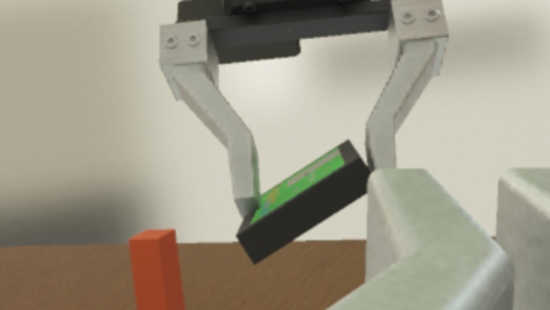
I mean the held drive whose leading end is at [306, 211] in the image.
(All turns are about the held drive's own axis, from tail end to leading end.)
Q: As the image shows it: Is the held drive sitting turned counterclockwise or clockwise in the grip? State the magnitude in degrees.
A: counterclockwise, 28 degrees
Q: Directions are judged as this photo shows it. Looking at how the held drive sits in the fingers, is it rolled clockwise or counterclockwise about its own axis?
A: counterclockwise
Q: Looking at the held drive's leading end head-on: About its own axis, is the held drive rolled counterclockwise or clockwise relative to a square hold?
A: counterclockwise
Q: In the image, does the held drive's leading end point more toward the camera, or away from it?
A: toward
